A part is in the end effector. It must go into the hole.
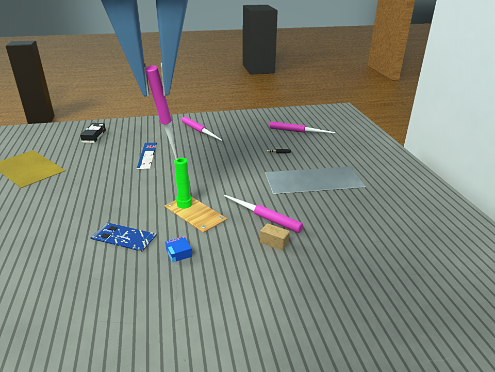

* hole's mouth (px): (180, 160)
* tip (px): (176, 159)
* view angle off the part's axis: 55 degrees
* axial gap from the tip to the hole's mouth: 2 mm
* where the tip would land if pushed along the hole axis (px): (176, 160)
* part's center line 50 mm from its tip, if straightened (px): (172, 118)
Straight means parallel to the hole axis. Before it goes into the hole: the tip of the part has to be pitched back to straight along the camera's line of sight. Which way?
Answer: Toward the lens
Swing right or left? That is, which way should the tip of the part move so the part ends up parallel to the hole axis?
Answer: left
